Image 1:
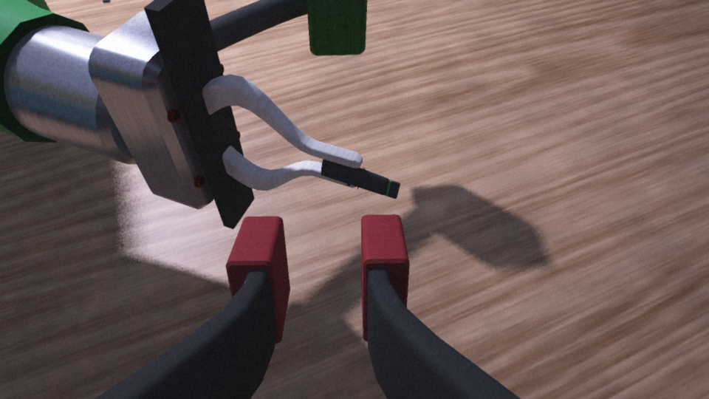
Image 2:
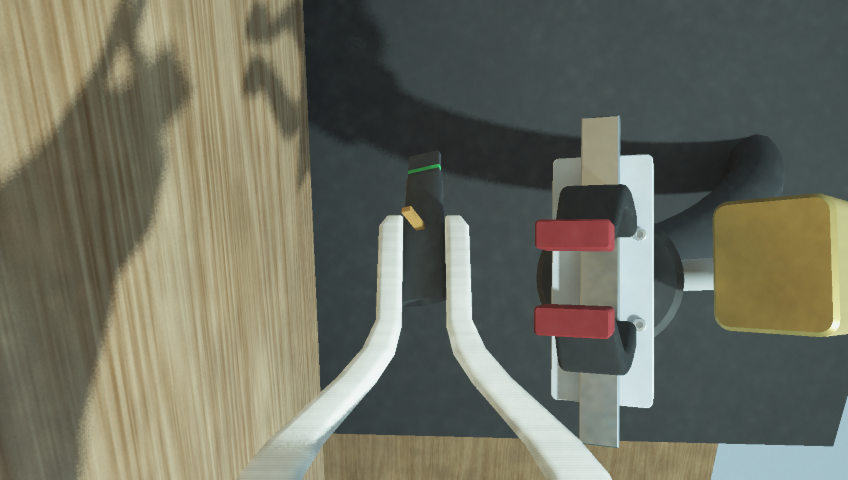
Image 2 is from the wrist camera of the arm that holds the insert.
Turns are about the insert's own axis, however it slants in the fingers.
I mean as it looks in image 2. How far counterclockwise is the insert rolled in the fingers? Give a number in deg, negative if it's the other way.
22

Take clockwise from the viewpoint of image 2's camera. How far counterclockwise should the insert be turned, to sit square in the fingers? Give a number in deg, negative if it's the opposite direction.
-22
